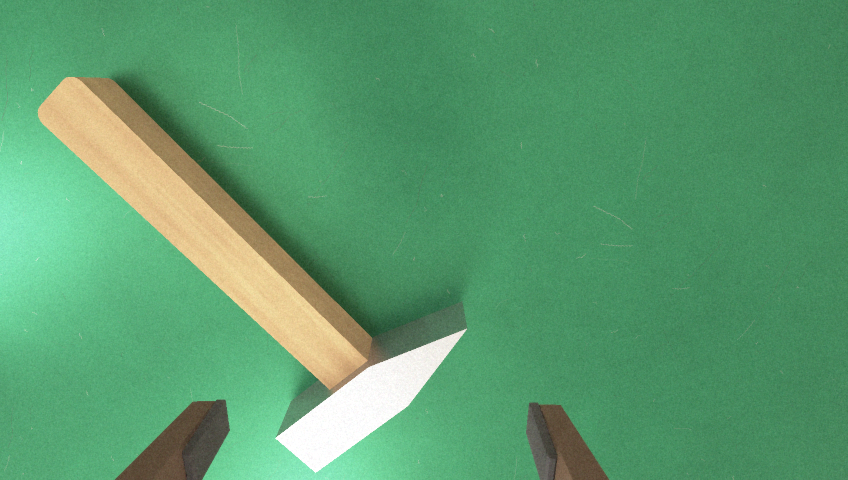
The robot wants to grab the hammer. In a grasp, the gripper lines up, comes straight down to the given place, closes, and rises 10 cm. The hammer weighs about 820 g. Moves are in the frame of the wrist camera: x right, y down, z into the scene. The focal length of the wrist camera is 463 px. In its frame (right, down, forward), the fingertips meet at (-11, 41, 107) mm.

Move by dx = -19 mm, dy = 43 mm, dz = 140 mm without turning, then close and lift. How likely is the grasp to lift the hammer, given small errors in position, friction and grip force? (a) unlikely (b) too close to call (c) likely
a
